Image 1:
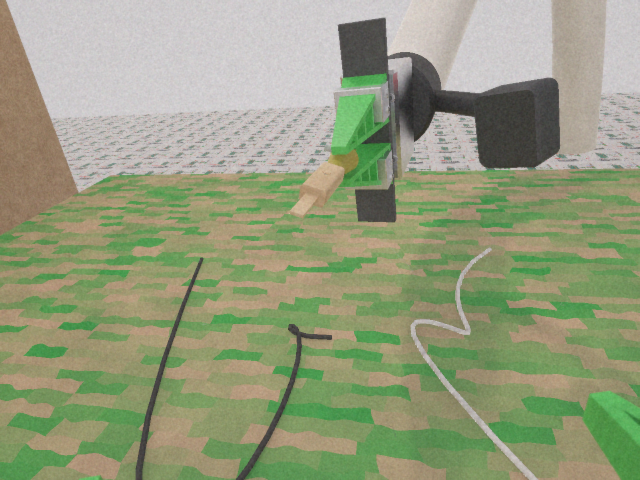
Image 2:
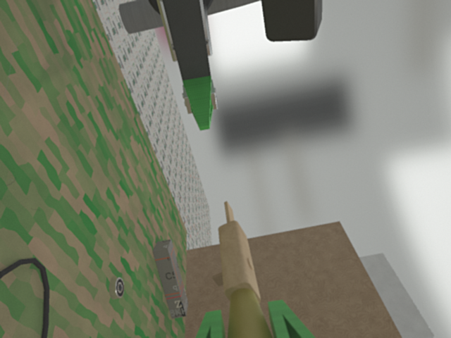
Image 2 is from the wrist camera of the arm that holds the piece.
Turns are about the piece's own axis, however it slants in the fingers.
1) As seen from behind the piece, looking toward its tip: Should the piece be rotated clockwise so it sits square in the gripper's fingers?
yes

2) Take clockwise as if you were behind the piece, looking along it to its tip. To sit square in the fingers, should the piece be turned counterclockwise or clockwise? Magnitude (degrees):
19° clockwise

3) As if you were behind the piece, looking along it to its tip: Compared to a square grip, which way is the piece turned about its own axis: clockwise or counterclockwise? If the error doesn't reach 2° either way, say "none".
counterclockwise
